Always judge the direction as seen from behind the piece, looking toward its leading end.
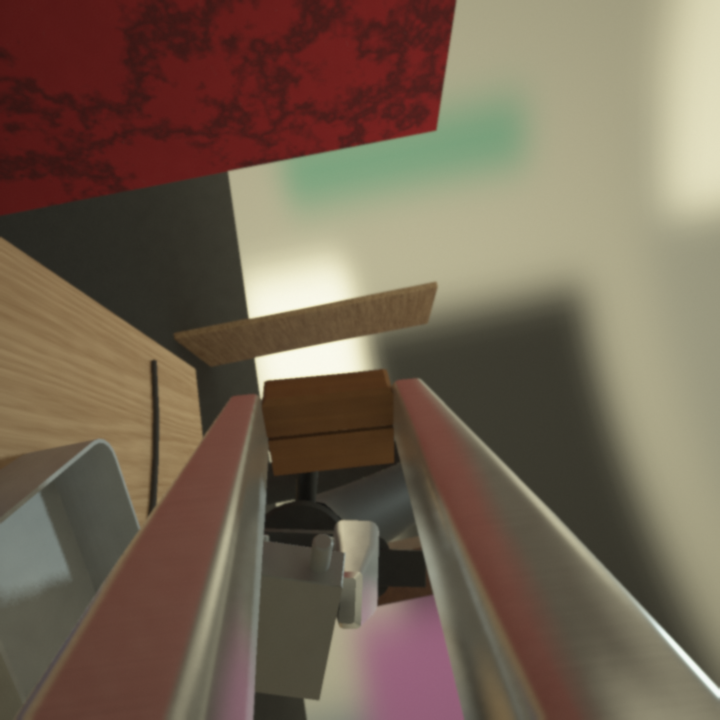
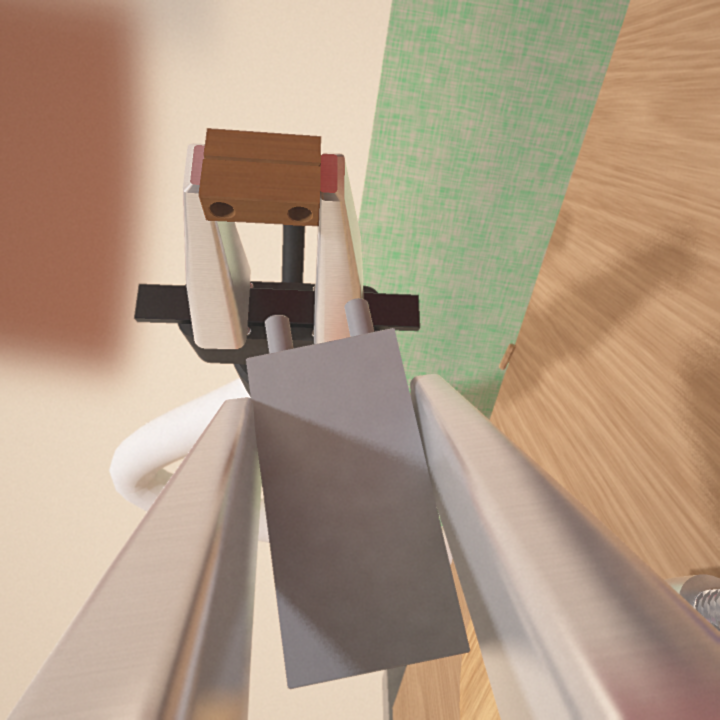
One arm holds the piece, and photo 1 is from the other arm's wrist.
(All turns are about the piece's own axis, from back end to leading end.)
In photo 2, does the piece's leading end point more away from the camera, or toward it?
away

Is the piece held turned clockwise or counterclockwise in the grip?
counterclockwise
